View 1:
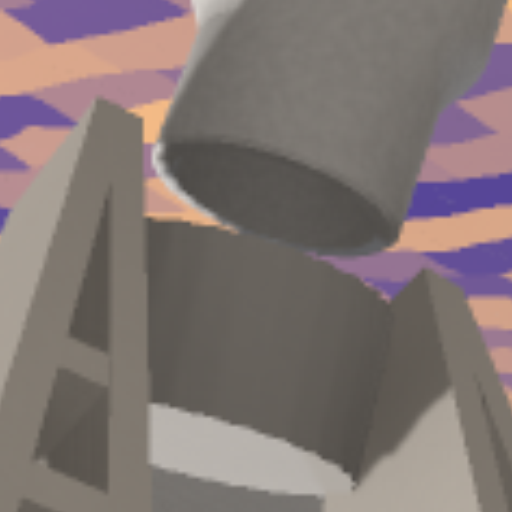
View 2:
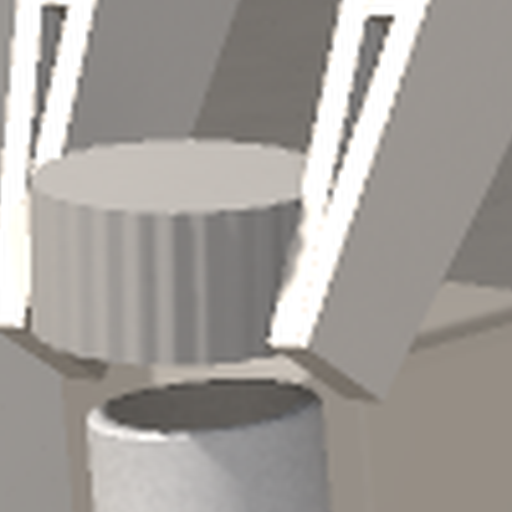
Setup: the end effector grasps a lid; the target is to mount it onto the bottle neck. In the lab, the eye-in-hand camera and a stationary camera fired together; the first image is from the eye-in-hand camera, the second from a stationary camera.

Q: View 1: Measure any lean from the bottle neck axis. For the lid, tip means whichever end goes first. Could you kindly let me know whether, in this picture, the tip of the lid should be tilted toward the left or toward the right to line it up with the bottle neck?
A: The tip should be tilted toward the right.
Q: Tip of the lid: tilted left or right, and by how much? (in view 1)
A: Left by 5°
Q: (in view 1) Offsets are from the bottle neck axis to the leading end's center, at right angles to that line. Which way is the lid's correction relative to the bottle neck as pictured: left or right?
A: Right
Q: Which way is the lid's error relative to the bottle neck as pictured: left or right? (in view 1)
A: Left
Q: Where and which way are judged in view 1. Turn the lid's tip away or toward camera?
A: away
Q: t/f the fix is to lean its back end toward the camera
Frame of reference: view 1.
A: true
